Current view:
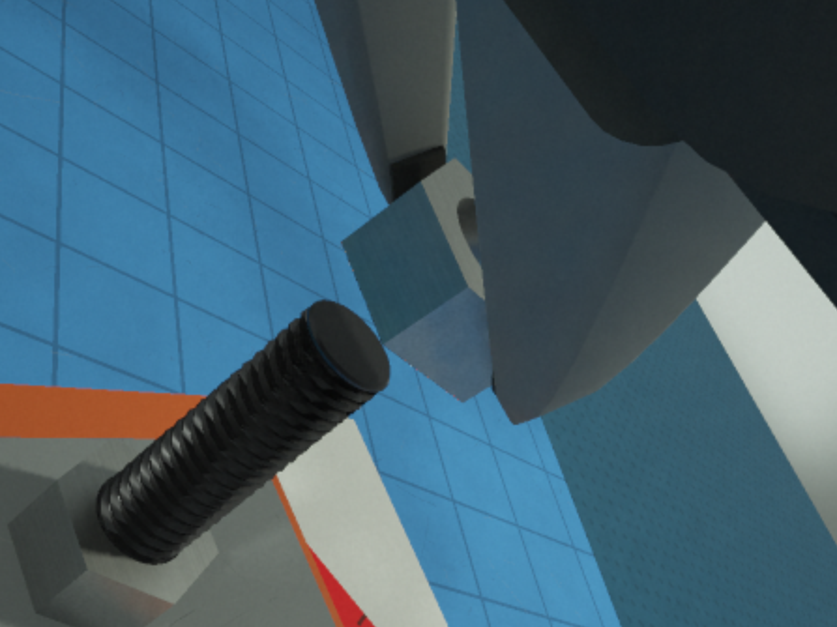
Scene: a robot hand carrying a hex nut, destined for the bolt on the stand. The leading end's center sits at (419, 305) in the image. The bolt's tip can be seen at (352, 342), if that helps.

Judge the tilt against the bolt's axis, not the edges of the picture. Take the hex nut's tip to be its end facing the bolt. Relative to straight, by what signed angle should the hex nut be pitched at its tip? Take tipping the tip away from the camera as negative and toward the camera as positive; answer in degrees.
+3°

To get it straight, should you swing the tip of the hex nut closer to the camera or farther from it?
closer

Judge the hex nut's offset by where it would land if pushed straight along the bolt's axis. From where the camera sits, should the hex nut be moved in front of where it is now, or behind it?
behind

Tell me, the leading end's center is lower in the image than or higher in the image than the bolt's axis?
lower

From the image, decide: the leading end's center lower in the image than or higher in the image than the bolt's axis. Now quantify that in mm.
2 mm lower
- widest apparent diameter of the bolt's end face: 104 px
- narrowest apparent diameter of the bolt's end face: 48 px
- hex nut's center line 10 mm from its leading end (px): (465, 274)
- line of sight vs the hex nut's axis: 64°
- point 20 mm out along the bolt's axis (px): (435, 273)
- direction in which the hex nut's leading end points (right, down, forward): [-0.76, 0.50, 0.41]
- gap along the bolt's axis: 15 mm
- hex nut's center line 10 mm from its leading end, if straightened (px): (463, 269)
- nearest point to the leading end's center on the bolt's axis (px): (413, 292)
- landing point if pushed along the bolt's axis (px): (358, 355)
